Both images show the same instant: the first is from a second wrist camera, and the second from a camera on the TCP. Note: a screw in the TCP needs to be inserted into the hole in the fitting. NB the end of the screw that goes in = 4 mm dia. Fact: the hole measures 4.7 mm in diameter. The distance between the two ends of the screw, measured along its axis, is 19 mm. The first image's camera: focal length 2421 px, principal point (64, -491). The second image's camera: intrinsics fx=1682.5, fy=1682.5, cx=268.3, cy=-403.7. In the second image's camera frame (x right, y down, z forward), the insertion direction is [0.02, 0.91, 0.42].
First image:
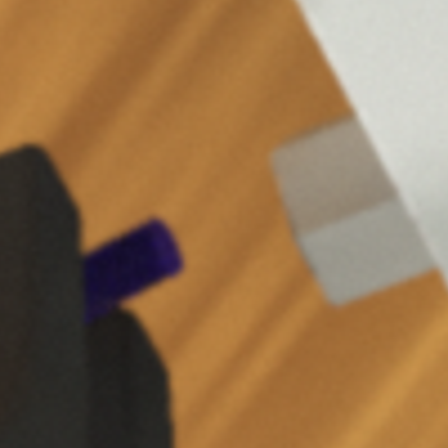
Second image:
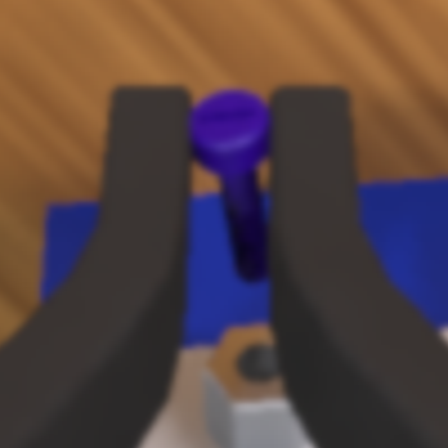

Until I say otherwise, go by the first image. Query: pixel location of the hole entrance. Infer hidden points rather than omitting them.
(304, 222)
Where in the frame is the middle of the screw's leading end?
(168, 244)
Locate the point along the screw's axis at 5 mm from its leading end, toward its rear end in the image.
(100, 278)
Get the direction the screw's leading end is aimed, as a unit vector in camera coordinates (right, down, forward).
[0.85, -0.49, -0.20]
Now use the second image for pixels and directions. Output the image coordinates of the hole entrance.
(260, 362)
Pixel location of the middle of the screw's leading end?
(255, 269)
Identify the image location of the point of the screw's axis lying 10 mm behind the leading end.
(240, 190)
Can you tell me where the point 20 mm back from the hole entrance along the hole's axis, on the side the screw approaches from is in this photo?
(254, 204)
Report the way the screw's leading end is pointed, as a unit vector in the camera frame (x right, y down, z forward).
[0.13, 0.90, 0.42]
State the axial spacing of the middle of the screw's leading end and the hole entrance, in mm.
9.1 mm
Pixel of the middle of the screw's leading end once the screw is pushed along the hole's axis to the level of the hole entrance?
(257, 338)
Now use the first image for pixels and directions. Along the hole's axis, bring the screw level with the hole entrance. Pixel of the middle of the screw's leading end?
(300, 192)
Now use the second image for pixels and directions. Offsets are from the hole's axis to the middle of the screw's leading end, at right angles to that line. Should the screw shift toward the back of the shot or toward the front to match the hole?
Toward the front
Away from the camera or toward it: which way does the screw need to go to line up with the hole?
toward
